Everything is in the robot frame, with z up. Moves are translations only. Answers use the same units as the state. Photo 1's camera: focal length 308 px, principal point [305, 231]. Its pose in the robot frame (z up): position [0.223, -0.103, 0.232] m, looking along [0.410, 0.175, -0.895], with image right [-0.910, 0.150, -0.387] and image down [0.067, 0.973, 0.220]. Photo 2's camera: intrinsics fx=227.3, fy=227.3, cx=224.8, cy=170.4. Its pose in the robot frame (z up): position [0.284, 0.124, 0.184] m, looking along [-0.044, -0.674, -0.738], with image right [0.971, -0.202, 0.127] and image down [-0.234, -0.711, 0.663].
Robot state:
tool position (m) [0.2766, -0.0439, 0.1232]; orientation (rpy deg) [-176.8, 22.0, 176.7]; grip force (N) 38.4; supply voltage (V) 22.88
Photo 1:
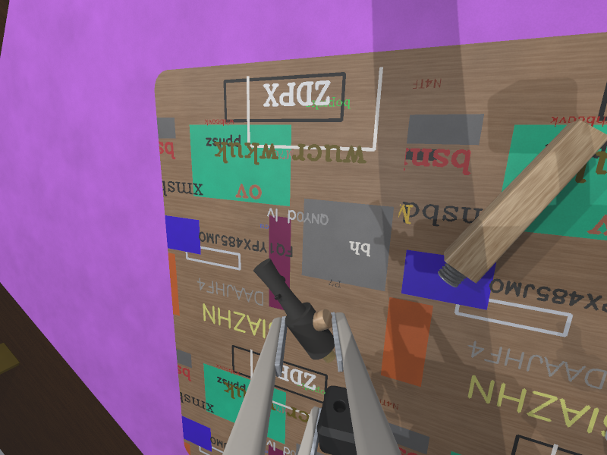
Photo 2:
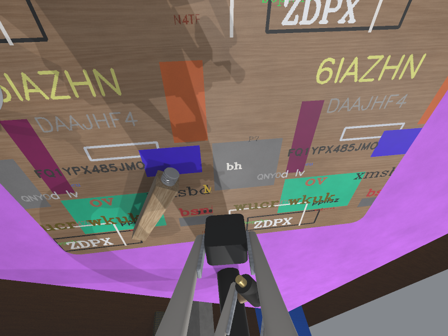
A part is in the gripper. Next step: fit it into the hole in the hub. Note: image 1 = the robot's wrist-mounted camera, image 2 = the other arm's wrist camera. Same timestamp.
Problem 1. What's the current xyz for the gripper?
[0.2766, -0.0439, 0.1232]
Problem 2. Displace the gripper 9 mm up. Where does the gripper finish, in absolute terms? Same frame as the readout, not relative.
[0.2766, -0.0439, 0.1322]
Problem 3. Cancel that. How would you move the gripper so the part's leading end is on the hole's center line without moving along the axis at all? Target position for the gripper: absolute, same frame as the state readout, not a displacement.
[0.2739, -0.0431, 0.1247]
